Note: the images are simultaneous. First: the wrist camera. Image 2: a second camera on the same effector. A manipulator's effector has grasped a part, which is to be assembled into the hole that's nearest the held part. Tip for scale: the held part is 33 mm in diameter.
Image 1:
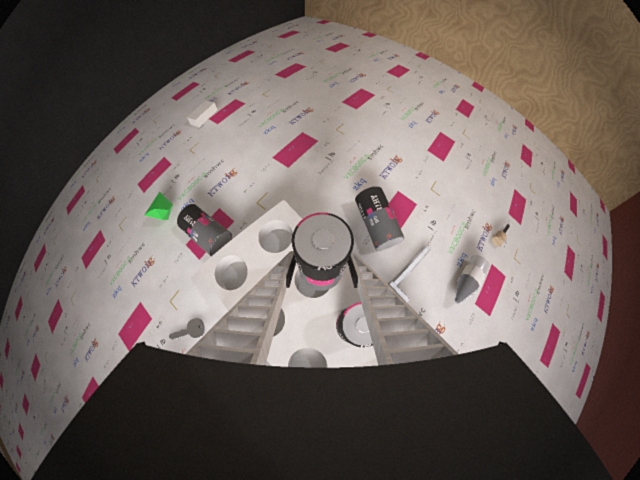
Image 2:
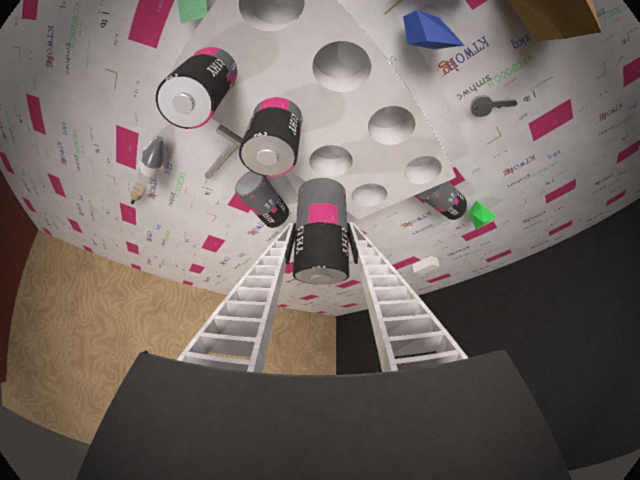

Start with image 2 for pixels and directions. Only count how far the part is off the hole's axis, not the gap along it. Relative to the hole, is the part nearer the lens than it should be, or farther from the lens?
Farther
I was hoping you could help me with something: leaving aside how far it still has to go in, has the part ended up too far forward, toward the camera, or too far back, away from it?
back
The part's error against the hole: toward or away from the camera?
Away
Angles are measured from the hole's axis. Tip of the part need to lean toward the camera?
No
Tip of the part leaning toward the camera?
Yes
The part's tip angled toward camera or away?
toward
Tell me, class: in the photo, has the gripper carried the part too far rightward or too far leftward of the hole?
It has carried it too far leftward.
